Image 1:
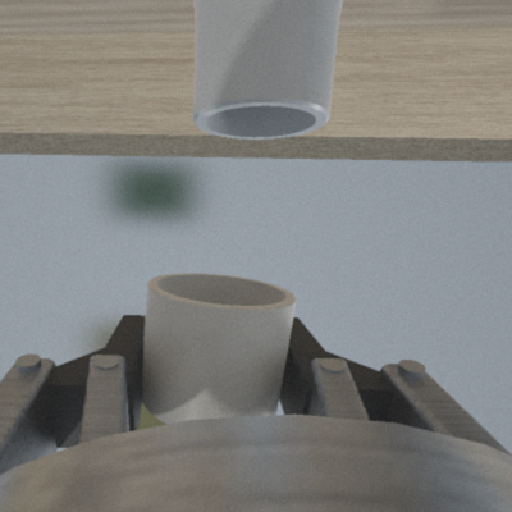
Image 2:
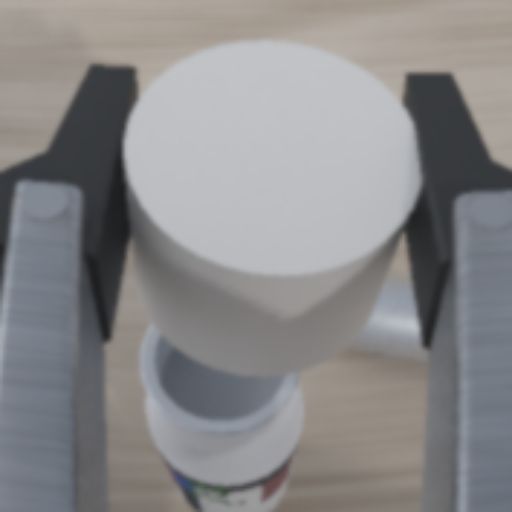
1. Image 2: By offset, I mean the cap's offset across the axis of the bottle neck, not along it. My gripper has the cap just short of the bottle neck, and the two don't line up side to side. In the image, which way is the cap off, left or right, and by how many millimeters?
Right, 5.7 mm

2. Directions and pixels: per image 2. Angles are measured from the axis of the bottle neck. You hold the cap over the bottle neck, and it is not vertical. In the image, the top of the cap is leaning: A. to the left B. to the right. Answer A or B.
B

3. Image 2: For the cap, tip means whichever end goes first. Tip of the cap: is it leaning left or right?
Left.

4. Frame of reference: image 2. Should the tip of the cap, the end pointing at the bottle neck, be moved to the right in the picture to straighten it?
Yes

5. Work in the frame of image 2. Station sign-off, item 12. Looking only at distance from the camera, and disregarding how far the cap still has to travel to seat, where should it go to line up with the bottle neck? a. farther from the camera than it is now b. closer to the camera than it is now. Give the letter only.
b

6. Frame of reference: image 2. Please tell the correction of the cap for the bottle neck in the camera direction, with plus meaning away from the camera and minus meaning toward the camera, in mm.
-2.9 mm

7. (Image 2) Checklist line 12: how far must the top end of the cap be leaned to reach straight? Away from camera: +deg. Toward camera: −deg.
-6°
